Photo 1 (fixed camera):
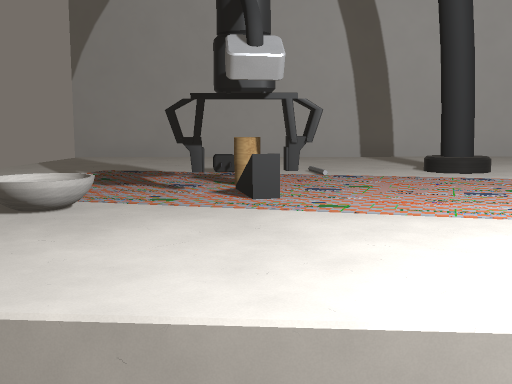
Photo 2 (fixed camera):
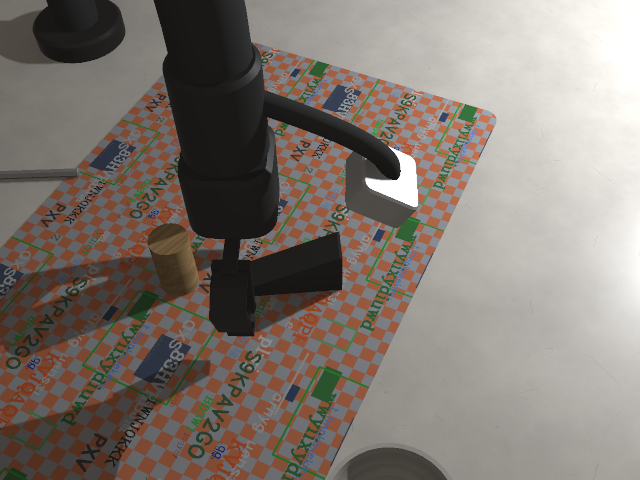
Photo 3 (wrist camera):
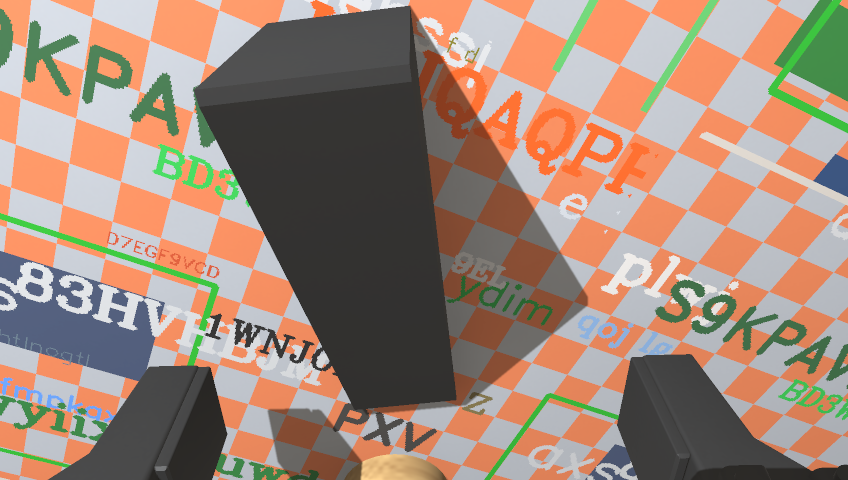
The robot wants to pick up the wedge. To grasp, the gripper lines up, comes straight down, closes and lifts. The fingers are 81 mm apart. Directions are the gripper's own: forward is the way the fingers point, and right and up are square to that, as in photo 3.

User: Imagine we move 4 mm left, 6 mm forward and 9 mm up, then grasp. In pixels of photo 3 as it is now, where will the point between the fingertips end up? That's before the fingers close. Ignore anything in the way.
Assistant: (400, 338)

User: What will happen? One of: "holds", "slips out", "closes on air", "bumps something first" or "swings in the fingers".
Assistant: holds

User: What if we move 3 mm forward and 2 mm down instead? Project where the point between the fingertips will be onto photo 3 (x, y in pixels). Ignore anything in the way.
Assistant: (422, 393)

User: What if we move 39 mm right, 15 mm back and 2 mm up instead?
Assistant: (644, 445)
